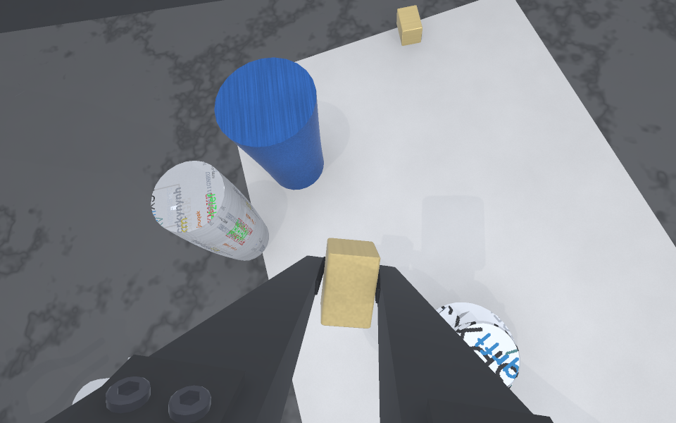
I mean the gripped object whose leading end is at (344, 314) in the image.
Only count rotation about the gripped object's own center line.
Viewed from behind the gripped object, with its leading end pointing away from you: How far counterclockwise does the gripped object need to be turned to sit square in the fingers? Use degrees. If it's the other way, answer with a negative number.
-8
